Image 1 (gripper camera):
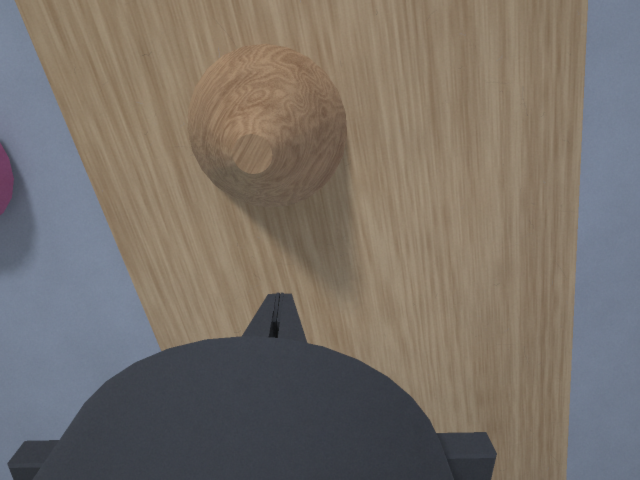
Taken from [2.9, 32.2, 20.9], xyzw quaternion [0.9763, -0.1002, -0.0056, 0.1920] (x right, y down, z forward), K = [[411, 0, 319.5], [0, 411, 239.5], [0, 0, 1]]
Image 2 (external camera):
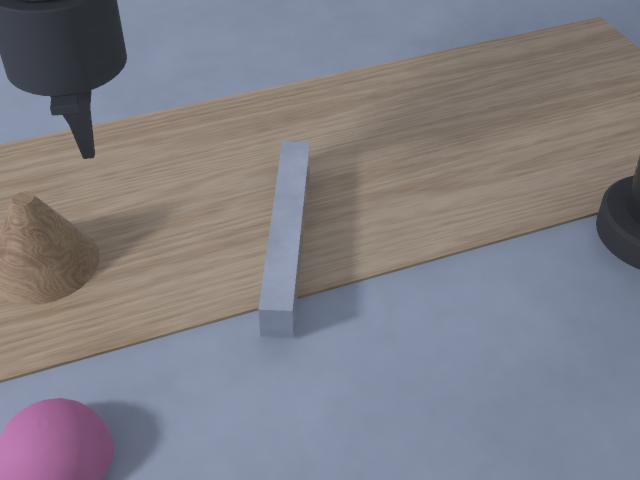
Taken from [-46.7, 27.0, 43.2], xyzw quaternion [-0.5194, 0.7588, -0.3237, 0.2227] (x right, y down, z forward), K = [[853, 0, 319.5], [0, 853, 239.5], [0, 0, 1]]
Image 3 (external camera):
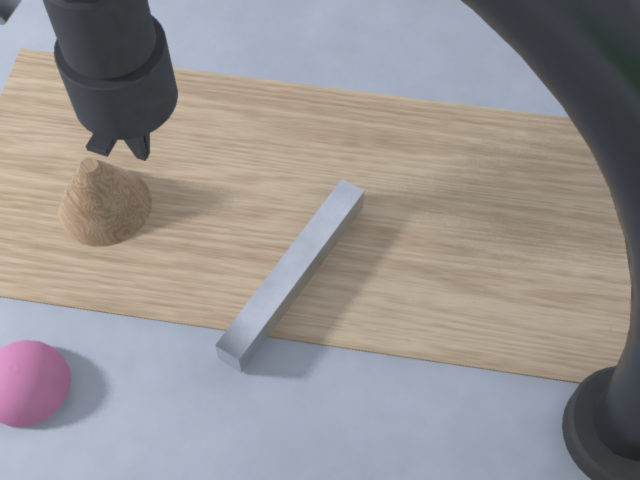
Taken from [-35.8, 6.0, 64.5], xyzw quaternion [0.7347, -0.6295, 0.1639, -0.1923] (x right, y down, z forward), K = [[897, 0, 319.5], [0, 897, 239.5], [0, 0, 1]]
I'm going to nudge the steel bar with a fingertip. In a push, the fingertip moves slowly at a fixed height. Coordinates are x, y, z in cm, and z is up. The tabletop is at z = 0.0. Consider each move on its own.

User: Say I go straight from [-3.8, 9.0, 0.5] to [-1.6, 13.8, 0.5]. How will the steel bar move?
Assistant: It slides, and turns counterclockwise by about 20° (seen from above).

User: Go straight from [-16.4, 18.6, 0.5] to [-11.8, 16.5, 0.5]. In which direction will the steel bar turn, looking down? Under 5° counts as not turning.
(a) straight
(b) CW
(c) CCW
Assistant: a
